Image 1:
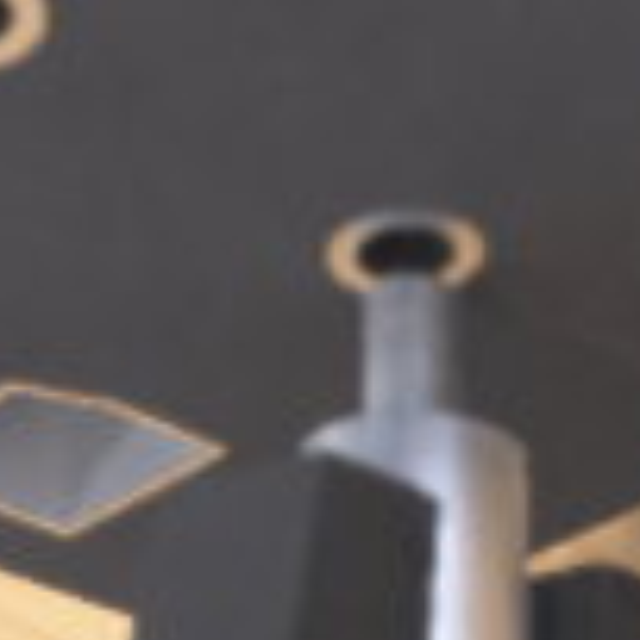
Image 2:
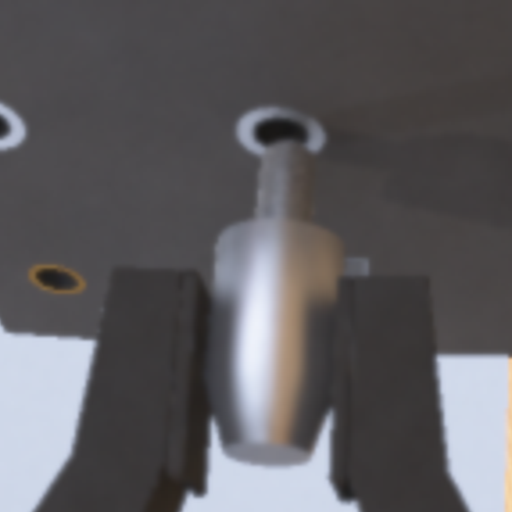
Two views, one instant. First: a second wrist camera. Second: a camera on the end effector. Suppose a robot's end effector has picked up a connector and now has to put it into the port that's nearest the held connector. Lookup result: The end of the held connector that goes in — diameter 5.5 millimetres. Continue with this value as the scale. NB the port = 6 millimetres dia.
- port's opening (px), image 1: [405, 254]
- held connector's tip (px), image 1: [412, 285]
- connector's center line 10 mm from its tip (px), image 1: [412, 443]
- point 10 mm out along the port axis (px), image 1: [415, 404]
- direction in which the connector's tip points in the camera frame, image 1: [-0.06, -0.82, 0.57]
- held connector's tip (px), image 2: [289, 149]
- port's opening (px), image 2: [280, 134]
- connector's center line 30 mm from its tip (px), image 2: [268, 434]
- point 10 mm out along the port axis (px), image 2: [270, 216]
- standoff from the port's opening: 1.5 mm
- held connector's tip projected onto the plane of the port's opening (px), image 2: [291, 137]
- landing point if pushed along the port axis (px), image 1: [411, 264]
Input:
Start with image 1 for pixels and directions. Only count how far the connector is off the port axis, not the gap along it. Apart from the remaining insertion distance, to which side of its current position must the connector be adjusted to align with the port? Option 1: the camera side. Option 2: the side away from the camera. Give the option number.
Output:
1
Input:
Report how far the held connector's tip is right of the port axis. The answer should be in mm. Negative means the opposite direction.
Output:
0.3
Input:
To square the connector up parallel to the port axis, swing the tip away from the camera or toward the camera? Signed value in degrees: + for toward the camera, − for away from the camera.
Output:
-4
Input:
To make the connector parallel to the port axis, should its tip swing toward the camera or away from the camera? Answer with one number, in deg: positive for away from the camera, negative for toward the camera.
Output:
4
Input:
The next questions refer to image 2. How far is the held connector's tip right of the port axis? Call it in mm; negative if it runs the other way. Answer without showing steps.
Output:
1.1
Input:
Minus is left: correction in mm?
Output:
-1.1 mm
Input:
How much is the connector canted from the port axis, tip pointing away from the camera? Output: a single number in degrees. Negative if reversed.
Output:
-5
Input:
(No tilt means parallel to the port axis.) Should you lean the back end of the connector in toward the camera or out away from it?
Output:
toward
